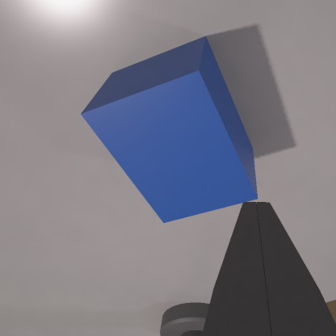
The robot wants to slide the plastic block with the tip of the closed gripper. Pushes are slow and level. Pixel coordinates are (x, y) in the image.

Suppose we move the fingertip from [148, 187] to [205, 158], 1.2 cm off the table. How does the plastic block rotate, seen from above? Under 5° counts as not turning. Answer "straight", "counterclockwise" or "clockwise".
counterclockwise
